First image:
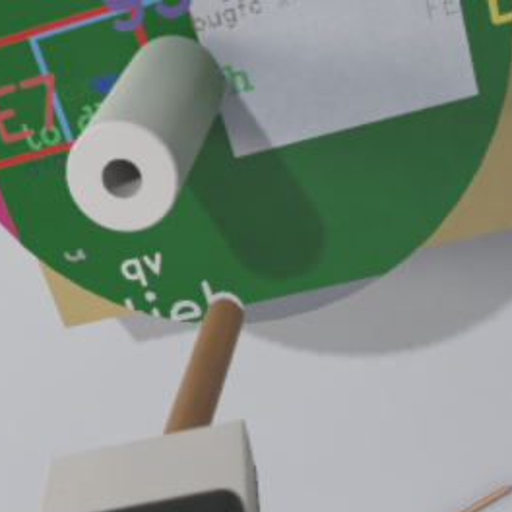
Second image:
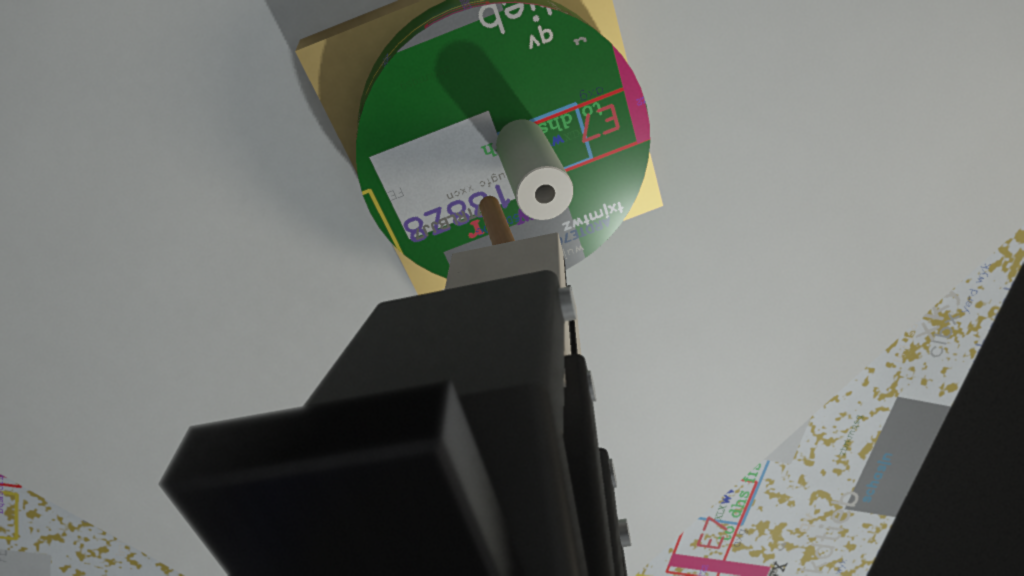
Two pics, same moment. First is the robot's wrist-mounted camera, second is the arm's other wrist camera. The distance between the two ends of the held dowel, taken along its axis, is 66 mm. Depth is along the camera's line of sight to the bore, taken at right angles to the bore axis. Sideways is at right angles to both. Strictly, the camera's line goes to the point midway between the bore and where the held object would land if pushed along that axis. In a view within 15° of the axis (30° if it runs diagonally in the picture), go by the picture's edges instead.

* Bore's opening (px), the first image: (121, 178)
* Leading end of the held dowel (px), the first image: (225, 315)
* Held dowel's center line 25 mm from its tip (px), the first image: (191, 417)
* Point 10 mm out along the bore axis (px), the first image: (106, 204)
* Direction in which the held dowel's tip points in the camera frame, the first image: [0.21, -0.62, 0.76]
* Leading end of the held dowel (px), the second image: (489, 205)
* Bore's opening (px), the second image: (545, 194)
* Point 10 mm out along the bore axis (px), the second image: (551, 208)
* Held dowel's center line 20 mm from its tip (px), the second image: (501, 236)
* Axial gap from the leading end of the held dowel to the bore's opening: 23.9 mm
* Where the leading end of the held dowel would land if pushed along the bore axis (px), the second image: (478, 170)
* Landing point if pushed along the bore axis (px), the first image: (249, 243)
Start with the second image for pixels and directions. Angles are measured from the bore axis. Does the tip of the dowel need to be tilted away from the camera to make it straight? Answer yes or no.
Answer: no
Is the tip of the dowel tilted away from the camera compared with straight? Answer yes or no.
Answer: yes
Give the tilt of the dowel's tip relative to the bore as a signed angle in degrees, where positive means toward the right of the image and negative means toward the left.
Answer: -2°
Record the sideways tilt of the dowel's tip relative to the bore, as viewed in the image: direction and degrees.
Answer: Left, 2°
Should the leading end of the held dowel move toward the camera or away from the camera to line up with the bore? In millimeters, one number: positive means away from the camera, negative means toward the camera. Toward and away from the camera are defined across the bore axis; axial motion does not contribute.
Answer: 15.0
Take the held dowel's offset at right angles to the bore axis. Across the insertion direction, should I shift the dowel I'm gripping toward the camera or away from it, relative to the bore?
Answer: I should shift it away from the camera.
